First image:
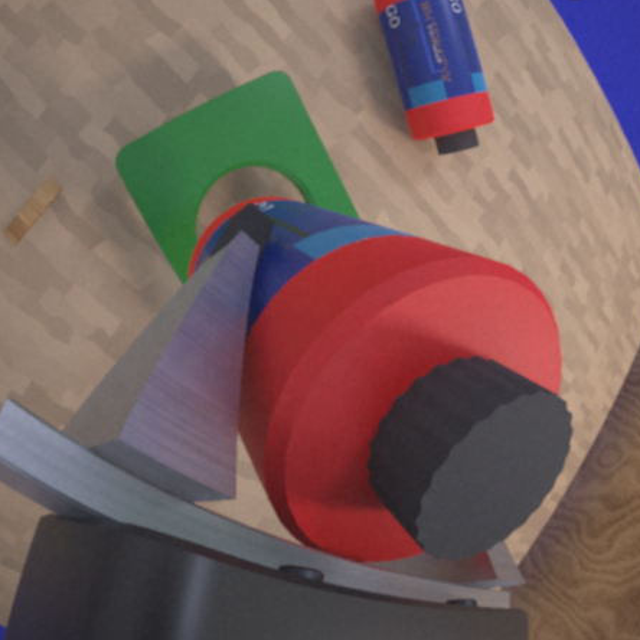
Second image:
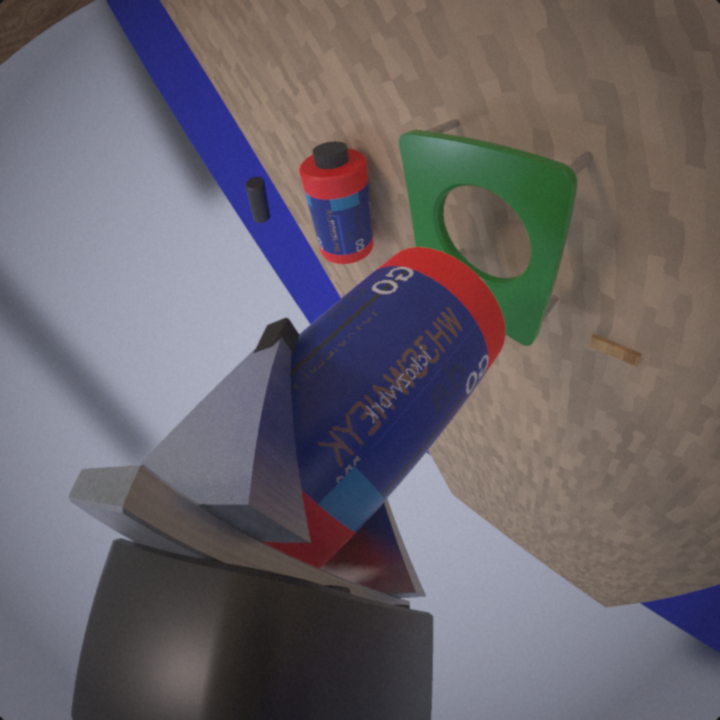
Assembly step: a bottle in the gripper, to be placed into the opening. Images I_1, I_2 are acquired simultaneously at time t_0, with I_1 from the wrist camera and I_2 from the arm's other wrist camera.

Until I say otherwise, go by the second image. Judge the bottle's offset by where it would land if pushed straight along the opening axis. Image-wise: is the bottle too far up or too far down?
Too far down
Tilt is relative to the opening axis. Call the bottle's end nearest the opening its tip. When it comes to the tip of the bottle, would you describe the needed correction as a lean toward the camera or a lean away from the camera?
Toward
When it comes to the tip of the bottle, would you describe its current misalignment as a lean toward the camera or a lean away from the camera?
Away
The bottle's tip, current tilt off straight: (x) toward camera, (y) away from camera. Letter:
y
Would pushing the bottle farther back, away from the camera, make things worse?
No
